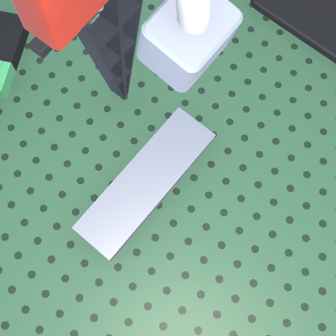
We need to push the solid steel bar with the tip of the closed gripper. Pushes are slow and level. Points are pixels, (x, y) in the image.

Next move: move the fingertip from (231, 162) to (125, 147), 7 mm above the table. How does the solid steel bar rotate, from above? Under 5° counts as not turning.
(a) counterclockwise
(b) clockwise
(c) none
a
